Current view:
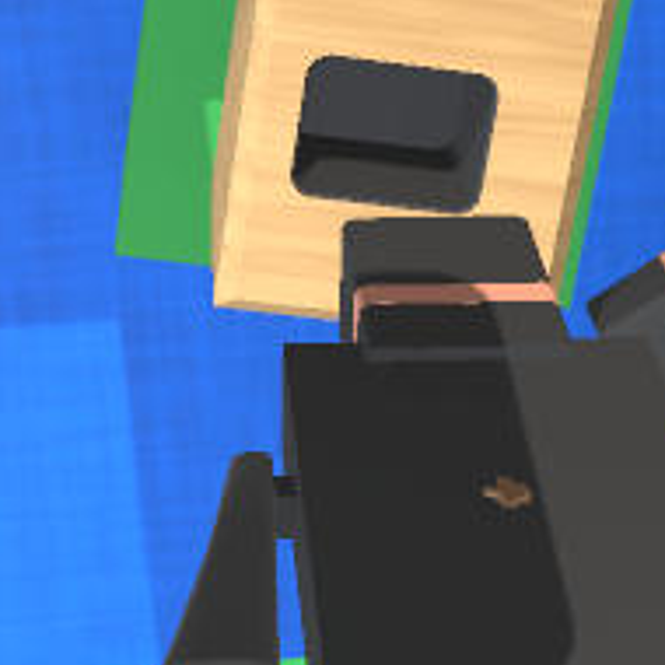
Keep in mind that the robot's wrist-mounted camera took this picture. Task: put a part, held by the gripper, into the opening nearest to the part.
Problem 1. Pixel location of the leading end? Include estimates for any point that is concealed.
[431, 274]

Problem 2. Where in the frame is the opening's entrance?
[394, 136]

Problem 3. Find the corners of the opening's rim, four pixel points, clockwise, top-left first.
[312, 56], [498, 79], [473, 213], [291, 191]

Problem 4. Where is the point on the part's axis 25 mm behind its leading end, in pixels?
[473, 431]

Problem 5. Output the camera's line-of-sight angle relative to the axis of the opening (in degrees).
19 degrees

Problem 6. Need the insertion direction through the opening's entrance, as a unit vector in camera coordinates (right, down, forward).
[-0.02, -0.32, 0.95]

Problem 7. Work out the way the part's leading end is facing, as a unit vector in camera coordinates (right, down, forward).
[-0.05, -0.43, 0.90]

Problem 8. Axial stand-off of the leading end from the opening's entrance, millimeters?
27 mm

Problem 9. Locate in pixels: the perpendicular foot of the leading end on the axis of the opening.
[421, 234]

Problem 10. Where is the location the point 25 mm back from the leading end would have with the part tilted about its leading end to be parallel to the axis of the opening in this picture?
[465, 397]

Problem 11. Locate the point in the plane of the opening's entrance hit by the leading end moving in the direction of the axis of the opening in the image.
[403, 171]

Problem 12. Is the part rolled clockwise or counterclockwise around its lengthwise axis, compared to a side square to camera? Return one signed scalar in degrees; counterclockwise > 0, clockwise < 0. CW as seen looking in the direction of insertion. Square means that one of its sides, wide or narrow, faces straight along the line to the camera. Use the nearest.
-15

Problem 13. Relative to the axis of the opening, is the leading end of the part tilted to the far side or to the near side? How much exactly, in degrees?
near side, 7 degrees

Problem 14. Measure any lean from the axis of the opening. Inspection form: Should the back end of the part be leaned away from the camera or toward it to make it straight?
The back end should be leaned 7° toward the camera.

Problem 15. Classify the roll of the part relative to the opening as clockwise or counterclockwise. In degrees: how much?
counterclockwise, 8 degrees

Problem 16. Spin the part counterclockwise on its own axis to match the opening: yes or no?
no

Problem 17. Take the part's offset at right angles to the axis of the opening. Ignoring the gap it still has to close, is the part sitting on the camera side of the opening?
No
